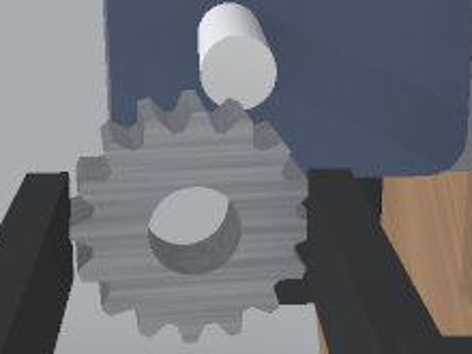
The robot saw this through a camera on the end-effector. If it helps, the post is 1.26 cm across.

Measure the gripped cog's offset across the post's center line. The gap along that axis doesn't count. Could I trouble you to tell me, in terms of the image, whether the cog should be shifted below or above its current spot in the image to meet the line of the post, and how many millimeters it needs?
Above, 19.2 mm
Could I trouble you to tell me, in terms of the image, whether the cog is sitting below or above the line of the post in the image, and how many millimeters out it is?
Below, 19.2 mm
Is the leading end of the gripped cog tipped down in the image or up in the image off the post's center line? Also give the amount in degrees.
Up, 1°
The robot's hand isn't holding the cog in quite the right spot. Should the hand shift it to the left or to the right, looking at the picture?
It should shift it to the right.
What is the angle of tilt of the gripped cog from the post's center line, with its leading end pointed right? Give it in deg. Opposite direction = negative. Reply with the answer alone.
-7
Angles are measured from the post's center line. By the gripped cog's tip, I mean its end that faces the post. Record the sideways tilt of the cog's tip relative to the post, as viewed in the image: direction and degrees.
Left, 7°
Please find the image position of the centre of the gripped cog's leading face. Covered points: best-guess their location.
(184, 203)
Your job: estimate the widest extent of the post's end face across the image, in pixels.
76 px
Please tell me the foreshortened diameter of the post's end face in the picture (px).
74 px
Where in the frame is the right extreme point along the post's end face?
(276, 73)
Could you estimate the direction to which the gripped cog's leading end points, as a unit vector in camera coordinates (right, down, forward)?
[-0.11, -0.33, 0.94]
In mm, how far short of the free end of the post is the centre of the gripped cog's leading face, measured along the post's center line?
Can't tell exactly when looking along the axis: about 4 to 23 mm. A look from the side would settle it.
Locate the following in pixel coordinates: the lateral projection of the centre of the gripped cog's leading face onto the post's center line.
(241, 86)
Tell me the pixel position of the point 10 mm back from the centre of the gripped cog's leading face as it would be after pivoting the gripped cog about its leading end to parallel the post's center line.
(184, 223)
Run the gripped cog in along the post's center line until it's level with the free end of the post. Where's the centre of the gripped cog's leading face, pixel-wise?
(184, 184)
